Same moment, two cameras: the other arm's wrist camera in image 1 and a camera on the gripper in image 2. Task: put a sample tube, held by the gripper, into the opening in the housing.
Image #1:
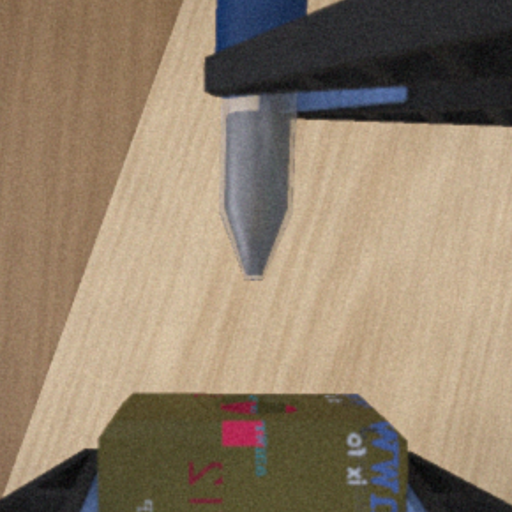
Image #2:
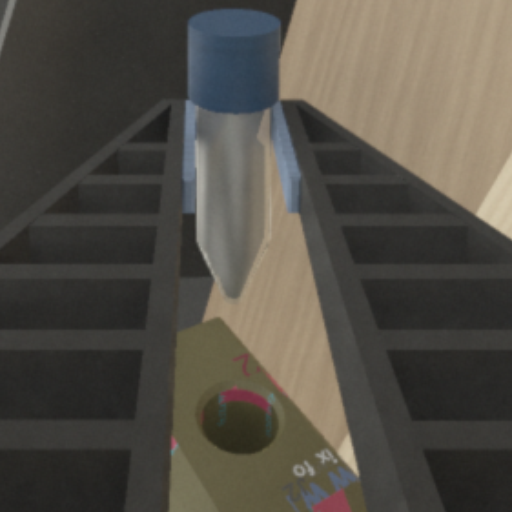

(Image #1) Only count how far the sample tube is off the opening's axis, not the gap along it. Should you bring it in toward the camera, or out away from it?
Out away from it

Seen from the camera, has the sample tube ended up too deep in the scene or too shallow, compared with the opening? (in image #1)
Too shallow

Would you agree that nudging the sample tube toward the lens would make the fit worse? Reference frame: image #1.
Yes

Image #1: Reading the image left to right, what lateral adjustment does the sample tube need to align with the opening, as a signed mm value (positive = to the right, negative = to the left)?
+0.9 mm

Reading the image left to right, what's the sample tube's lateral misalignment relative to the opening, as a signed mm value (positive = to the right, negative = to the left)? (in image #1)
-0.9 mm

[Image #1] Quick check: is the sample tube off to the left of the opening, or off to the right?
It's off to the left.

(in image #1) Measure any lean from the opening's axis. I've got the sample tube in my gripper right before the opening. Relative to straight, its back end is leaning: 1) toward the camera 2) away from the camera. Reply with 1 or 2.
1
